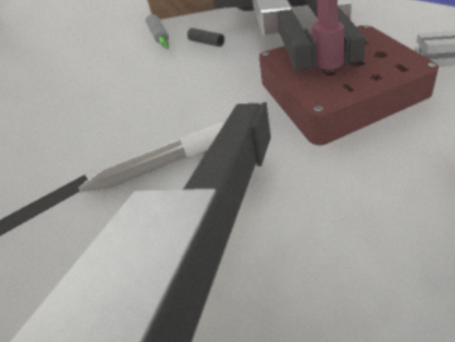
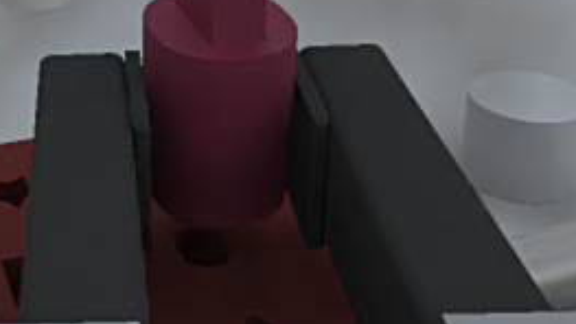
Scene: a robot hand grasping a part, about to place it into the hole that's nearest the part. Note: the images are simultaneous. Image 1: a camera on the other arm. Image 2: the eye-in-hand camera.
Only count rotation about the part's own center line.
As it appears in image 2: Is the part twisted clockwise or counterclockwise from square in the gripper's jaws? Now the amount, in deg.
15° counterclockwise

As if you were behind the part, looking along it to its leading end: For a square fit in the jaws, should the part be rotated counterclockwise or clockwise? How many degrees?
15° clockwise

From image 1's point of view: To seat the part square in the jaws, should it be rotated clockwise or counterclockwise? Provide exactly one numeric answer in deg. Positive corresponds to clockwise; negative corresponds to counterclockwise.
15
